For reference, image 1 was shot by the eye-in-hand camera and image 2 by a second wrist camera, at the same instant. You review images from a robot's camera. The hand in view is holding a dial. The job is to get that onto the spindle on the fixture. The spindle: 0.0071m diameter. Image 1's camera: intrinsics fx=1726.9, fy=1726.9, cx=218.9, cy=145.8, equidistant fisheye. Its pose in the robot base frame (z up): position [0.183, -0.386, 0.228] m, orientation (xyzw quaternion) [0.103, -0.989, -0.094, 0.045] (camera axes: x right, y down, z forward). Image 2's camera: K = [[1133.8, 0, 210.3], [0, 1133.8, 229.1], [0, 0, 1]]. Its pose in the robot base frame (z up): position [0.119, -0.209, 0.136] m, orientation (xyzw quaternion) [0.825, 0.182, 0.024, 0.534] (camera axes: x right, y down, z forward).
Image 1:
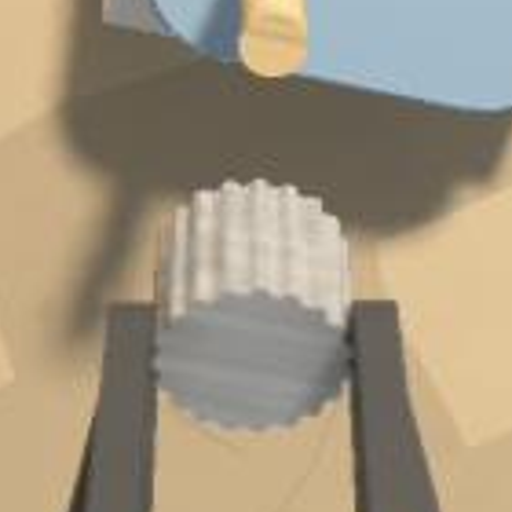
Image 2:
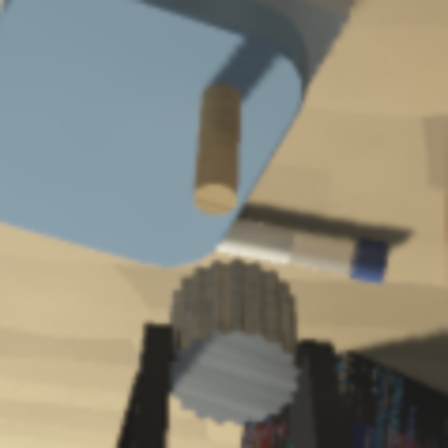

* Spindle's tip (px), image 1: (273, 45)
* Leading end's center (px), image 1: (251, 253)
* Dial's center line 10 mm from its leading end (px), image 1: (251, 330)
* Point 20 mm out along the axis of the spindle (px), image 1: (279, 138)
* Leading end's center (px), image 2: (232, 306)
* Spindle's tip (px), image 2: (215, 200)
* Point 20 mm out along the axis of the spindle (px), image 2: (209, 297)
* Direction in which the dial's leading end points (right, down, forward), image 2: [0.01, -0.62, 0.79]
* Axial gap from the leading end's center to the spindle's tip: 0.028 m
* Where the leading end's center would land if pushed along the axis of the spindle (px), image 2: (239, 167)
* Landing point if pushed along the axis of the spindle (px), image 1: (247, 113)

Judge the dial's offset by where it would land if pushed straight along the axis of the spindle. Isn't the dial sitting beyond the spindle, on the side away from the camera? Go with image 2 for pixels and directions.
No

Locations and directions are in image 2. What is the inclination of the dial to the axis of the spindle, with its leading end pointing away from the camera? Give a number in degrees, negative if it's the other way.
+9

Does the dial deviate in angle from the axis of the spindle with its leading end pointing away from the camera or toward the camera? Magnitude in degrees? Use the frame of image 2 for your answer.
9° away

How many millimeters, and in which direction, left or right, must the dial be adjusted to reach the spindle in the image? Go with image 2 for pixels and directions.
3 mm, left

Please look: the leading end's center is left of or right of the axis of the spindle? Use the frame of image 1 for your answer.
Left
